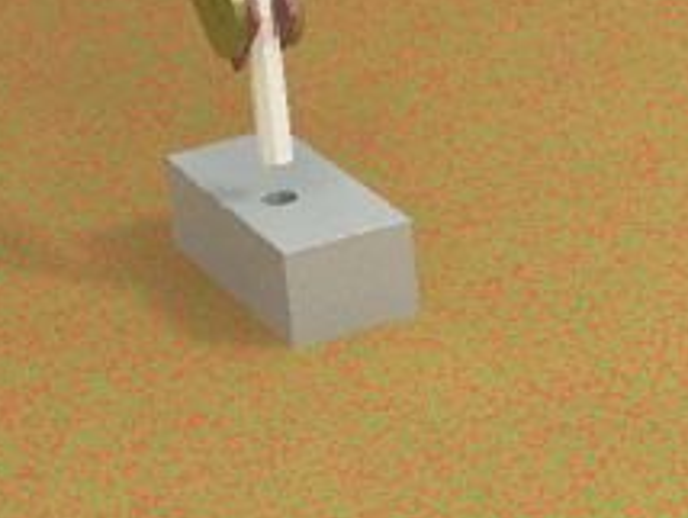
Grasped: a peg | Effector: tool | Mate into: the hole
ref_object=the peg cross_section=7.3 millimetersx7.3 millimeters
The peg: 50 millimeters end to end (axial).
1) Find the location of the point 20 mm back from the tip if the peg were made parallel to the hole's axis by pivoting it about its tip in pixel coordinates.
(267, 83)
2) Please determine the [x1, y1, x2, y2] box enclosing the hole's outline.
[261, 191, 297, 205]
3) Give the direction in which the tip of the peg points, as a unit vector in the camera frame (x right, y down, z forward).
[0.09, 0.97, 0.21]
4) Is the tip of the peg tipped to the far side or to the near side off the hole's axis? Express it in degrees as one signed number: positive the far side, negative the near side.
-9
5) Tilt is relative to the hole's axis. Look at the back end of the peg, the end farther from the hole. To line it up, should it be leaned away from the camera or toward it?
Toward it
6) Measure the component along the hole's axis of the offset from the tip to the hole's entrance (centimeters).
1.0
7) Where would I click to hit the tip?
(276, 161)
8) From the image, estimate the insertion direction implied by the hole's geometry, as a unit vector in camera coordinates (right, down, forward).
[0.06, 0.93, 0.36]
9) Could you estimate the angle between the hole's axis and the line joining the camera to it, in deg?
68
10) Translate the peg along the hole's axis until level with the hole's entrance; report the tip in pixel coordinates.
(280, 198)
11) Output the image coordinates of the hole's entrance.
(279, 198)
